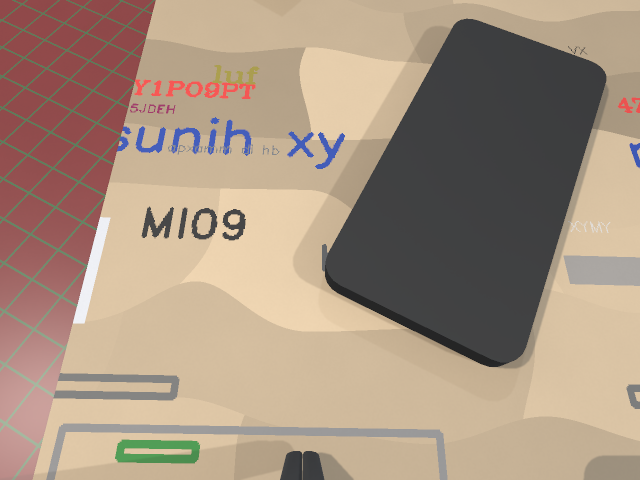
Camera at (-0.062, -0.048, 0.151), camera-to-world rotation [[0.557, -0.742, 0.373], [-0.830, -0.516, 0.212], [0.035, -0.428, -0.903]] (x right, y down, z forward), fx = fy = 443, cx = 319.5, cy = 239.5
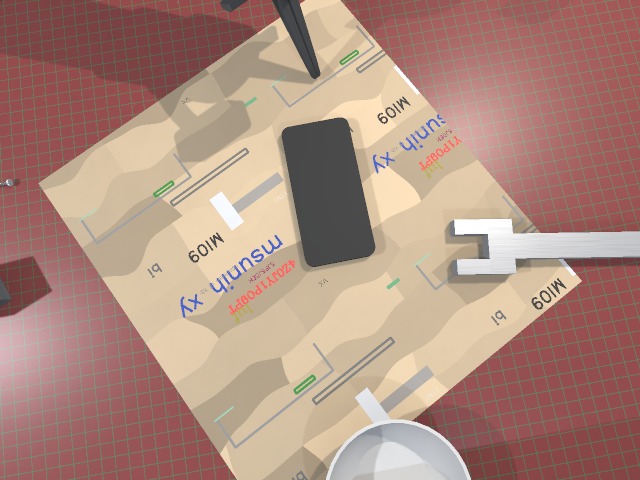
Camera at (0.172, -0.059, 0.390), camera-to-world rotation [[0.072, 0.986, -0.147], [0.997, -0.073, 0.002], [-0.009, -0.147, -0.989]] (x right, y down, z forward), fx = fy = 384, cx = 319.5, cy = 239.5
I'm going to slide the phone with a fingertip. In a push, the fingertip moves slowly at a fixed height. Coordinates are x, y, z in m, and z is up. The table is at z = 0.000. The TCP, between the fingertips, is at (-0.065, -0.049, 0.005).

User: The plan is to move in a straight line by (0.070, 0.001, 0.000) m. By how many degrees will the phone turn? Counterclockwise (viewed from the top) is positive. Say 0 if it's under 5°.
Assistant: 0

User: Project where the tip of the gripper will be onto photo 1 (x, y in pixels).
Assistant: (411, 275)

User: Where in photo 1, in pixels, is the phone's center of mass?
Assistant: (479, 163)

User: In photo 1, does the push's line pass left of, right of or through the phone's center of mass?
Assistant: Through it
